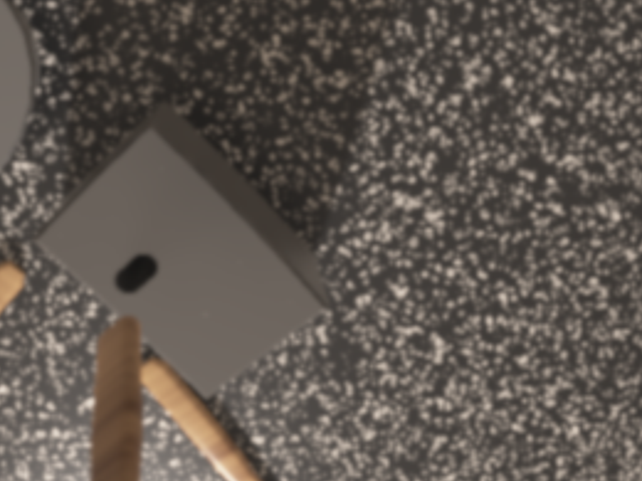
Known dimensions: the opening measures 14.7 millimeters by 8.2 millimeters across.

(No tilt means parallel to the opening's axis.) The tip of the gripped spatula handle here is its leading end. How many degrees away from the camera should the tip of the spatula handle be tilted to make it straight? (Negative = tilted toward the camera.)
-3°

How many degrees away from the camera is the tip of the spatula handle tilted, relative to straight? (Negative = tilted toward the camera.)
3°

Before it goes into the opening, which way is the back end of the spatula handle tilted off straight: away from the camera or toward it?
The back end is tilted 3° toward the camera.

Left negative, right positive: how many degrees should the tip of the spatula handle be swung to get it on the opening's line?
7°

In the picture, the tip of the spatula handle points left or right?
left

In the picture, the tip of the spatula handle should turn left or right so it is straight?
right

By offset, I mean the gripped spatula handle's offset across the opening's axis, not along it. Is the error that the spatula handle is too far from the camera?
Yes
